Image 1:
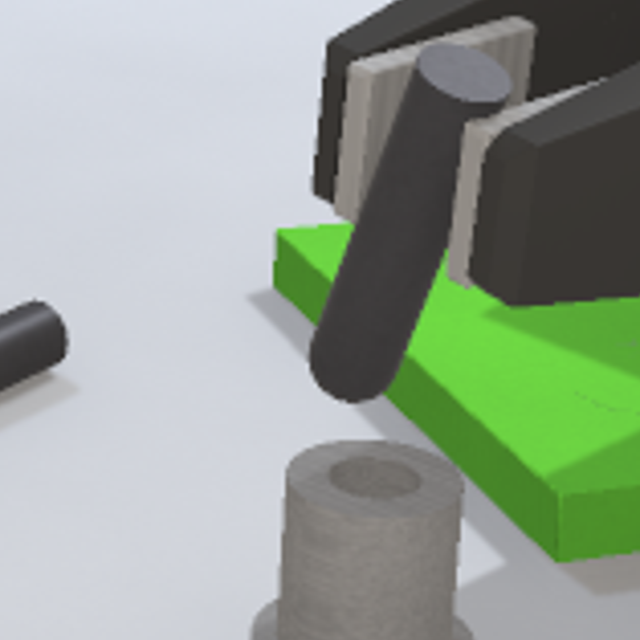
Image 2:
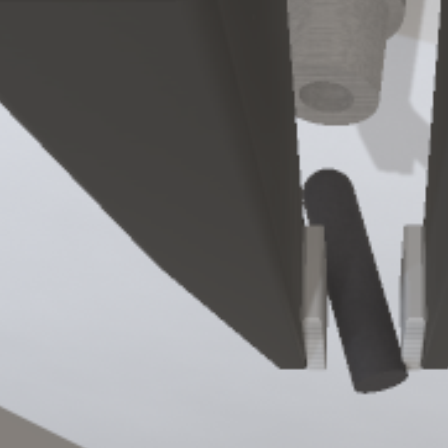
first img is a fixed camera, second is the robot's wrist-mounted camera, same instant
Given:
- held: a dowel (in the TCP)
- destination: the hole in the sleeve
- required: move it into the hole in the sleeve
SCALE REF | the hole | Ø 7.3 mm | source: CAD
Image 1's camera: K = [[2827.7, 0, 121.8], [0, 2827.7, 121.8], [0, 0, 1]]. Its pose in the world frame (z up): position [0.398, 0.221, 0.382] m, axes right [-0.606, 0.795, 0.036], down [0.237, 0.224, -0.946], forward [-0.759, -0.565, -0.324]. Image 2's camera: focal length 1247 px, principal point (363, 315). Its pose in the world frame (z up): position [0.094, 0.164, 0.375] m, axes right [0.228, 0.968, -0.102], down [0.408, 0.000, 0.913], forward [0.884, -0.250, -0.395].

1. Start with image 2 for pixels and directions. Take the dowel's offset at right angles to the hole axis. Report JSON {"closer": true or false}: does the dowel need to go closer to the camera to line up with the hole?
{"closer": true}
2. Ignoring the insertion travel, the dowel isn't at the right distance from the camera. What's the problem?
It's too far from the camera.
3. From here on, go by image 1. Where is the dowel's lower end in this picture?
(341, 390)
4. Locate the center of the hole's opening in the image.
(374, 477)
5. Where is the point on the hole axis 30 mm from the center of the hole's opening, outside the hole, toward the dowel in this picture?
(400, 113)
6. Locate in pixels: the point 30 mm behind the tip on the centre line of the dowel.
(463, 75)
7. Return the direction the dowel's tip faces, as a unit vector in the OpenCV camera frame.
[-0.24, 0.79, 0.57]
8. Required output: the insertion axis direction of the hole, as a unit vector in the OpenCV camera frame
[-0.04, 0.95, 0.32]
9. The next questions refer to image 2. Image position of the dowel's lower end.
(322, 172)
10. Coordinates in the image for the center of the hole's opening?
(326, 97)
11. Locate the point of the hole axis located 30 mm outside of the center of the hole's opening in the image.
(298, 304)
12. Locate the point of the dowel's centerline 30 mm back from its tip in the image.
(380, 380)
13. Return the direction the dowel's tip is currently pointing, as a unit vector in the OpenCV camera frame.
[-0.25, -0.90, 0.37]
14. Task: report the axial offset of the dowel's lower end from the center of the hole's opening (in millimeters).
9 mm
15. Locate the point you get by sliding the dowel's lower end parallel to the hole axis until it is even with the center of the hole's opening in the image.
(329, 116)
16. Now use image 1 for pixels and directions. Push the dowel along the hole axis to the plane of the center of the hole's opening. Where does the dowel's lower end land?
(334, 494)
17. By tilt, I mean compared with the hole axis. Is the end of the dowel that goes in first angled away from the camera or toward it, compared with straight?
away
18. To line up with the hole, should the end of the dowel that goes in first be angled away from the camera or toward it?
toward
